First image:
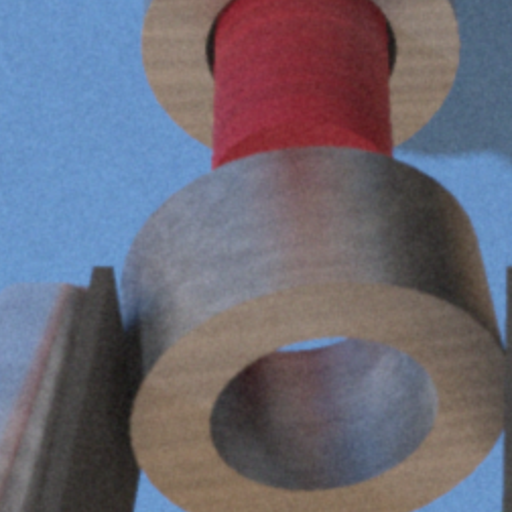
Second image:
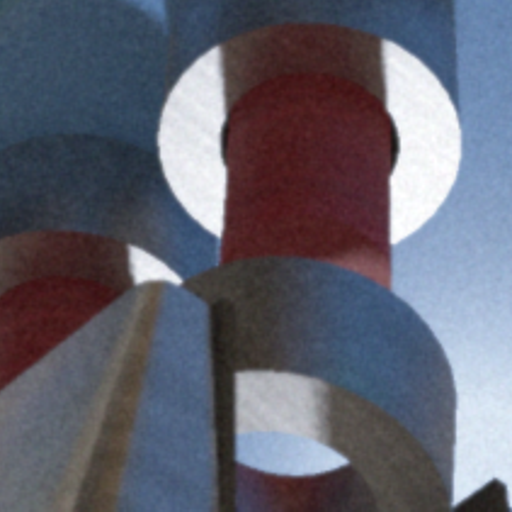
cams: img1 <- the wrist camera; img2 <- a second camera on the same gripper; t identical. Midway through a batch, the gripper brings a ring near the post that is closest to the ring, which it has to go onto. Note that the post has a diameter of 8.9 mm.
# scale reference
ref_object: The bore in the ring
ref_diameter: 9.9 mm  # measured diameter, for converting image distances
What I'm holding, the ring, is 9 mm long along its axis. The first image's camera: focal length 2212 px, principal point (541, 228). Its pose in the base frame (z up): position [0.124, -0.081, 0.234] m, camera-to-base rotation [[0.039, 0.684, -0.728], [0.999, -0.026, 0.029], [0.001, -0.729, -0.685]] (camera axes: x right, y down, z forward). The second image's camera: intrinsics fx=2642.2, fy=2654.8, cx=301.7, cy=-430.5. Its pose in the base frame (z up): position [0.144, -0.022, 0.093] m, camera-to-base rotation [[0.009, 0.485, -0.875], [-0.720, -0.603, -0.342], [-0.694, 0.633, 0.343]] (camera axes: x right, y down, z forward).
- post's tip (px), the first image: (303, 191)
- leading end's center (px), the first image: (302, 276)
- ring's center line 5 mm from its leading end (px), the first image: (314, 355)
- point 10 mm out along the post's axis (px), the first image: (305, 340)
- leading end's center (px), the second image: (288, 393)
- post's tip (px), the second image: (305, 283)
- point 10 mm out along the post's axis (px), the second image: (300, 430)
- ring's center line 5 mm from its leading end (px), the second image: (279, 464)
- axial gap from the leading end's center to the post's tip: 7 mm
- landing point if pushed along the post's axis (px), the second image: (292, 294)
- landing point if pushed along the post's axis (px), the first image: (300, 176)
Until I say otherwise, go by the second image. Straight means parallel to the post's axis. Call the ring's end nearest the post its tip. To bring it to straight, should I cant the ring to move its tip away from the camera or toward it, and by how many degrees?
Tip toward the camera, 5°
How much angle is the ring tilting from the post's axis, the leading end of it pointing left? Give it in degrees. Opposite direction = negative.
-3
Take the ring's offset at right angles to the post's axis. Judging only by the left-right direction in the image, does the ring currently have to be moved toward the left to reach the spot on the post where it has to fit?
No
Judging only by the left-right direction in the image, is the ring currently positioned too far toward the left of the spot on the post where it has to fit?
Yes
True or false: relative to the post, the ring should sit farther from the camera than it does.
False
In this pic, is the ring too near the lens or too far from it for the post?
Too far
